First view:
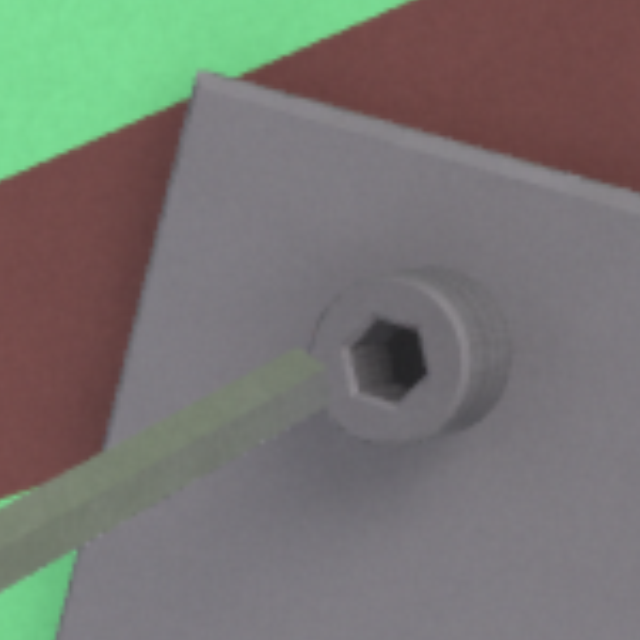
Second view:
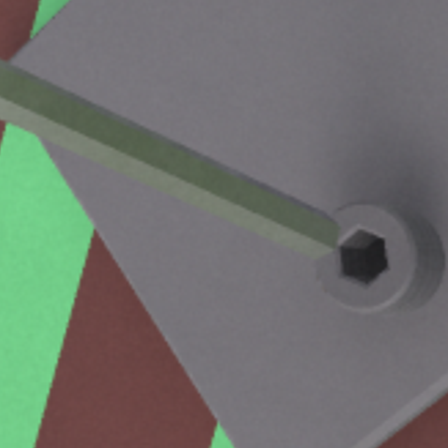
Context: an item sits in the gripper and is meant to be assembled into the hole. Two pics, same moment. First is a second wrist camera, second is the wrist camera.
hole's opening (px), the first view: [385, 362]
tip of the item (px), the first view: [303, 382]
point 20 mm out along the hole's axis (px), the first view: [222, 395]
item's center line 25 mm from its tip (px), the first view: [51, 521]
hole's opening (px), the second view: [361, 256]
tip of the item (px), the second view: [322, 236]
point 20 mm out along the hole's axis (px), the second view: [252, 239]
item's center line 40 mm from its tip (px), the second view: [28, 102]
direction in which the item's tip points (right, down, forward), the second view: [0.74, 0.34, 0.58]
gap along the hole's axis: 8.2 mm
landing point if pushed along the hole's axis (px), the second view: [364, 243]
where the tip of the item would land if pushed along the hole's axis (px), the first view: [367, 368]
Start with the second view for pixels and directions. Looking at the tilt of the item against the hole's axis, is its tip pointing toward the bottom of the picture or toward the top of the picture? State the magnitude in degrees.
down, 10°
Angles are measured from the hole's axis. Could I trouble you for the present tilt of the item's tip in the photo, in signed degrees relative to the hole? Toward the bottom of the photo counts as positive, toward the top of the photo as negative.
+10°
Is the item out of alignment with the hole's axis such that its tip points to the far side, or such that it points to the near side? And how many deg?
near side, 8°
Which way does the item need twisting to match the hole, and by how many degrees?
Counterclockwise, 15°
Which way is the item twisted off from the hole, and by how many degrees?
Clockwise, 15°
